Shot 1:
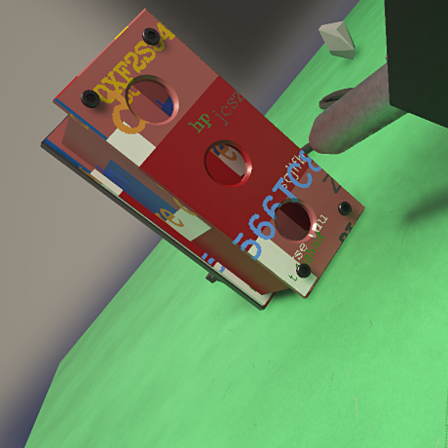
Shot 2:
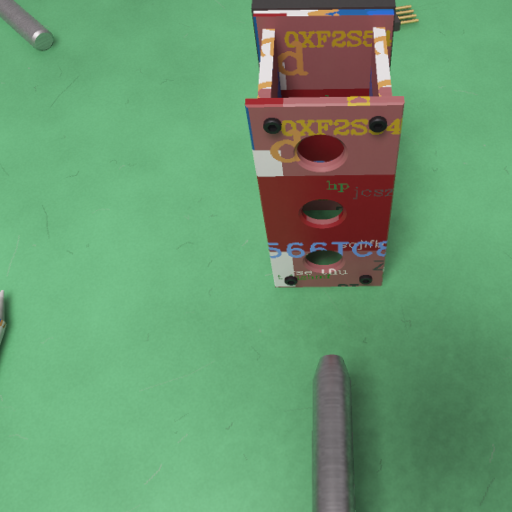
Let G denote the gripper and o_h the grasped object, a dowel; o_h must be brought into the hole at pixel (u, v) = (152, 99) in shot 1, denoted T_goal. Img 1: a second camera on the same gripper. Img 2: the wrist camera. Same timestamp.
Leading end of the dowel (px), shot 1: (320, 140)
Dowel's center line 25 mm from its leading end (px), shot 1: (379, 100)
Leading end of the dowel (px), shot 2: (331, 359)
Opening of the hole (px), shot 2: (320, 153)
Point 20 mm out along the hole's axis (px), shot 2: (321, 222)
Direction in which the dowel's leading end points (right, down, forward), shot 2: [-0.02, -0.82, 0.57]
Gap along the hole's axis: 38 mm
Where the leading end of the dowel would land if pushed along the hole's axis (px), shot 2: (329, 234)
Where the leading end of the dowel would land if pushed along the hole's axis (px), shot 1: (259, 182)

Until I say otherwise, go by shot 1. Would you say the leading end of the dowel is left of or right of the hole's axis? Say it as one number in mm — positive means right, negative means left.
29

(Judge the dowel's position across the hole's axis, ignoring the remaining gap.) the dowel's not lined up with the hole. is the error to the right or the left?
to the right

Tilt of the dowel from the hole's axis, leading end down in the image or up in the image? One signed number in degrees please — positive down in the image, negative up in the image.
0

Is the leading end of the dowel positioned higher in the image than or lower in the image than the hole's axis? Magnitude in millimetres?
Lower, 17 mm

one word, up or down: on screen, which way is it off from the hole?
down
